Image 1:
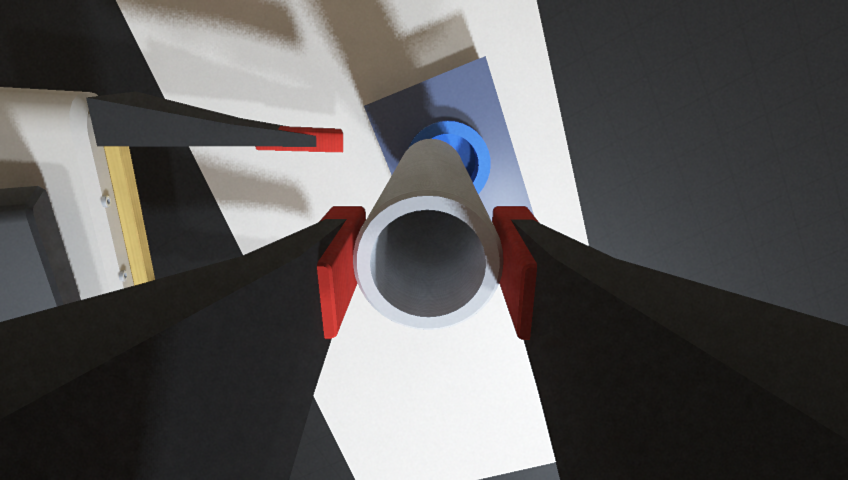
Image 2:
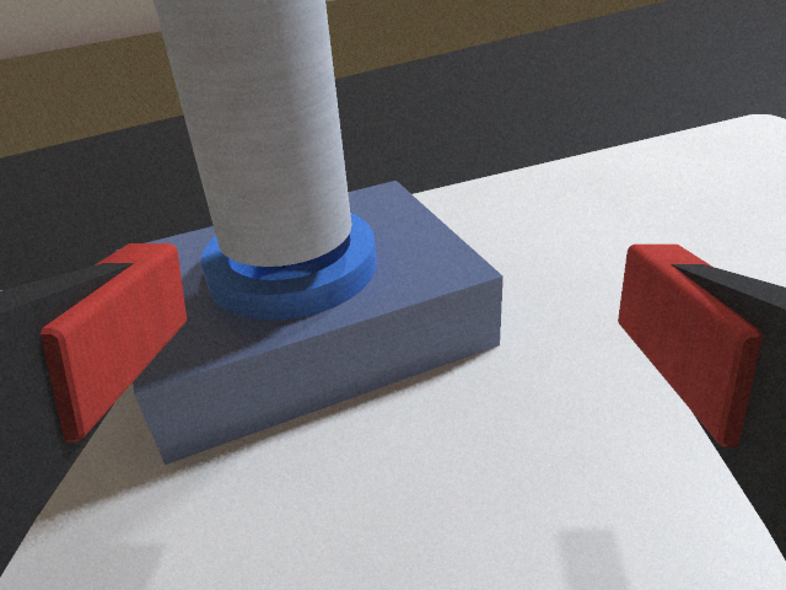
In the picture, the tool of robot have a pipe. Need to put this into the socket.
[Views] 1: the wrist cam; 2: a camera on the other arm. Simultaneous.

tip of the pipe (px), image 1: (431, 171)
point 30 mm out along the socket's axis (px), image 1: (449, 175)
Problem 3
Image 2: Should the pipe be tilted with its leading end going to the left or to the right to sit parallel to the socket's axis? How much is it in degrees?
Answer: 0.0 deg
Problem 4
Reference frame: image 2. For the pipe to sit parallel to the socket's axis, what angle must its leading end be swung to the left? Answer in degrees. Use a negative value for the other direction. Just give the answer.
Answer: 0.0
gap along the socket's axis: 9.1 mm
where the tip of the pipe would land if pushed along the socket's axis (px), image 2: (291, 261)
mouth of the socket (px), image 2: (288, 245)
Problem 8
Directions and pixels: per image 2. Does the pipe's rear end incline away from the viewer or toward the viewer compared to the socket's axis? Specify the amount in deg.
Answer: 0.0 deg
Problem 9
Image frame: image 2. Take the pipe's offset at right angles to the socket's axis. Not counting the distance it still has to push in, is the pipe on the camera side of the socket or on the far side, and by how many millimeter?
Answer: On the camera side, 8.8 mm.
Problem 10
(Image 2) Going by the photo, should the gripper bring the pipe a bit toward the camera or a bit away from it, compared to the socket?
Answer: A bit away from the camera, 8.8 mm.
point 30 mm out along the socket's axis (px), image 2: (267, 136)
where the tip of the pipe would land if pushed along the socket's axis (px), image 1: (431, 168)
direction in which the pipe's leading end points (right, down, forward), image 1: [0.02, -0.32, 0.95]
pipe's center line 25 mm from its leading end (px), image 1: (430, 180)
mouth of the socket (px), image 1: (447, 165)
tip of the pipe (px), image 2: (285, 230)
